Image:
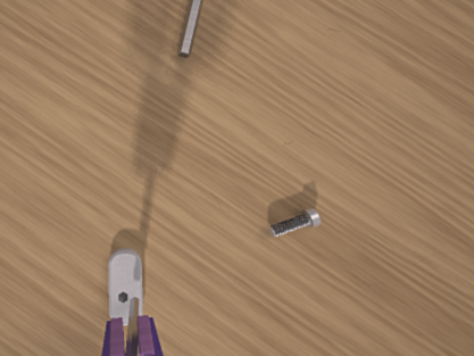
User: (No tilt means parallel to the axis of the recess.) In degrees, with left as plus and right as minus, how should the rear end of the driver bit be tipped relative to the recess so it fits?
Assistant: -3°
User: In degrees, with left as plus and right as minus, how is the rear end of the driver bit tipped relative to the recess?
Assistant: +3°
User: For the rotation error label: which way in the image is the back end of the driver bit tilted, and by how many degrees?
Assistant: Left, 3°
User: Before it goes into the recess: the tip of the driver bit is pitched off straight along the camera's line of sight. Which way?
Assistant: Toward the lens
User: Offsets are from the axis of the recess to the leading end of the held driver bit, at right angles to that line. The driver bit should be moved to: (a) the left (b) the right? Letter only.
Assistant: a
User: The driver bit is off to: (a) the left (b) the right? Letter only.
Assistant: b
